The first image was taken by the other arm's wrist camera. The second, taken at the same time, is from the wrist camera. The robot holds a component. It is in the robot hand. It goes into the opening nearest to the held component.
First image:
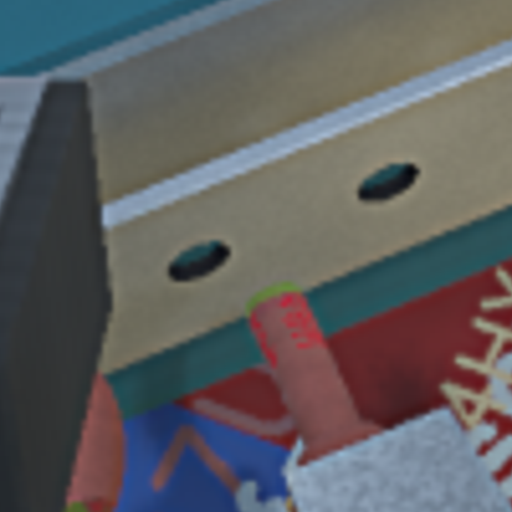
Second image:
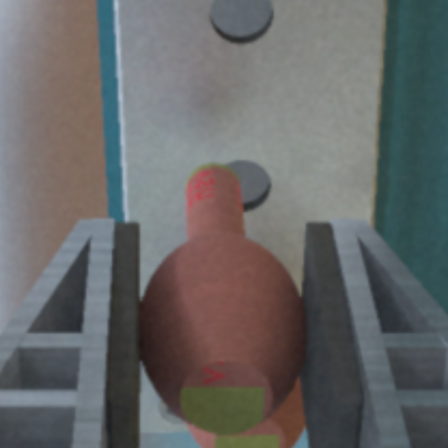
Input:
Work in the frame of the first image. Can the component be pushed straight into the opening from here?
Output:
Not yet. Move the component 5.0 mm left and 3.2 mm away from the camera. Then guide it straight in.
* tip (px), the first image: [271, 299]
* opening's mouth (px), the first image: [198, 261]
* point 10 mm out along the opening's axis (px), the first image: [235, 345]
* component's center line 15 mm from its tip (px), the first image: [331, 431]
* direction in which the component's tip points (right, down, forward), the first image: [-0.41, -0.80, 0.44]
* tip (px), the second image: [213, 186]
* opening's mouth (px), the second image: [241, 186]
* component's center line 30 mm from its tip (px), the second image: [223, 351]
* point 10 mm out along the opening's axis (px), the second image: [245, 232]
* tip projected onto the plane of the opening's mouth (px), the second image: [210, 148]
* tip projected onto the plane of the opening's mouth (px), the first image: [239, 226]
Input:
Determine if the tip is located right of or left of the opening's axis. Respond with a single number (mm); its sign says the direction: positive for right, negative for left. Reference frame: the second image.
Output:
-3.1
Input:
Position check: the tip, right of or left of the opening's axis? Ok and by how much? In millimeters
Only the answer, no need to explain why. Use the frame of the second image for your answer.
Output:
left, 3.1 mm
